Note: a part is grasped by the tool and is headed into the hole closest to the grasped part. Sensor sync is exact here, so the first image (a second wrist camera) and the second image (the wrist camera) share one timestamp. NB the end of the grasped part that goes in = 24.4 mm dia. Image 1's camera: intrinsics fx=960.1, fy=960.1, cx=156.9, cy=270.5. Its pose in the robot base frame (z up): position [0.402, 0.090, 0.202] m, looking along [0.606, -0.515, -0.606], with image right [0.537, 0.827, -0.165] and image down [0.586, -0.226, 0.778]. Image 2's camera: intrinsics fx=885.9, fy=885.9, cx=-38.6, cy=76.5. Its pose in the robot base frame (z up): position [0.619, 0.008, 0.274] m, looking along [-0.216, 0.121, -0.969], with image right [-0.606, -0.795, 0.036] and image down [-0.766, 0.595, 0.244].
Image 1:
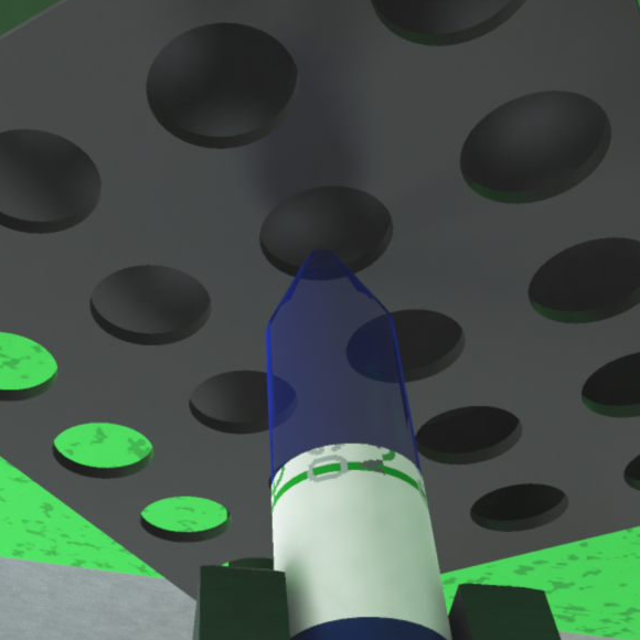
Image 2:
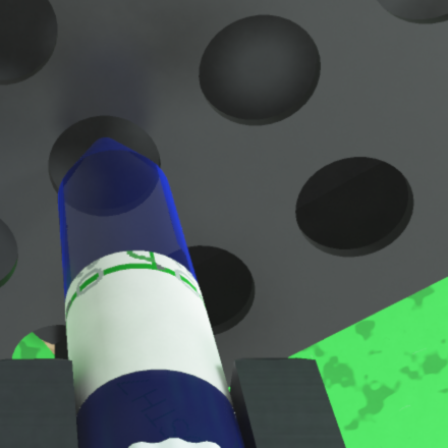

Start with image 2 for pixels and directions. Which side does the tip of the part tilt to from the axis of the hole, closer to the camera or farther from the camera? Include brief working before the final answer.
If it were straight, the part would be seen about 25° from end-on
It's seen about 30° from end-on
Its back end leans 30 - 25 = 5° farther from the camera, so its tip points closer to the camera
=> closer
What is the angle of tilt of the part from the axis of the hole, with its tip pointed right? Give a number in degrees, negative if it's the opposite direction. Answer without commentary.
-2
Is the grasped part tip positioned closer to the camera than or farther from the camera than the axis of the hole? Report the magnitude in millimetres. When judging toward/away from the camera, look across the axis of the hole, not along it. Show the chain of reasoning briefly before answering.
Image 2: tip at (105, 148), hole at (103, 167)
Image 1: tip at (321, 259), hole at (325, 235)
Let g be the gap along the axis, d the offset away from image 2's camera, and s the offset to the right in image 2
s ≈ 0.7 mm
In image 2 it looks -4.4 mm out along the axis: 0.44 g + 0.9 d = -4.4
In image 1 it looks 4.9 mm out along the axis: 0.71 g - 0.7 d - 0.12 s = 4.9
Solving: g = 1.5 mm, d = -5.6 mm
=> 5.6 mm closer
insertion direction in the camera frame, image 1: [0.02, -0.73, 0.69]
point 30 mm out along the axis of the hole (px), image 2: (110, 229)
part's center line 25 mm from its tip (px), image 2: (115, 206)
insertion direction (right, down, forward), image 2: [0.10, -0.34, 0.93]
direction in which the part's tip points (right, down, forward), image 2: [0.06, -0.42, 0.90]
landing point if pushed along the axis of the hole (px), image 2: (104, 145)
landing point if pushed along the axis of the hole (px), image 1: (320, 254)
